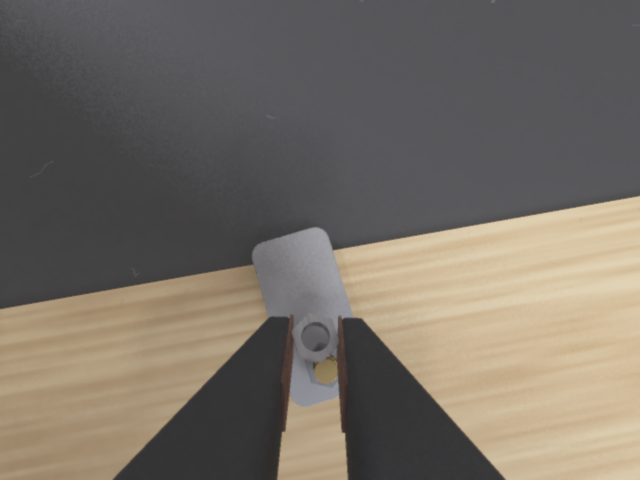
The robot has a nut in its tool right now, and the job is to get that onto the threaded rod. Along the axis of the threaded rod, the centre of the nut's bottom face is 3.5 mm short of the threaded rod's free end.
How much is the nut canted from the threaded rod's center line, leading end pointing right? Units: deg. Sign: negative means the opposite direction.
-2.1
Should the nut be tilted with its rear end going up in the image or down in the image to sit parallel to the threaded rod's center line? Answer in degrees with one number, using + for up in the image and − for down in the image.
-15.7
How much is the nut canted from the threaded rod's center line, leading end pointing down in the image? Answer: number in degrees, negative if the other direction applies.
+15.7
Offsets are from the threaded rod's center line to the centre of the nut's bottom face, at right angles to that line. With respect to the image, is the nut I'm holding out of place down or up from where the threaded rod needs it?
up
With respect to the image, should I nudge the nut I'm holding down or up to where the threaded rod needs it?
down
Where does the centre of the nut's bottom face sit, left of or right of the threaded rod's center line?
left
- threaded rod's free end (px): [326, 371]
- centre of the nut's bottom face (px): [314, 339]
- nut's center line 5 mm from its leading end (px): [315, 337]
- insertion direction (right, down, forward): [-0.01, 0.15, 0.99]
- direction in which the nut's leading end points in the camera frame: [-0.05, 0.41, 0.91]
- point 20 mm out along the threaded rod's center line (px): [328, 388]
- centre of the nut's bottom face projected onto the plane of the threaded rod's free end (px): [314, 338]
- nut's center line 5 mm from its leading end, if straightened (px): [314, 342]
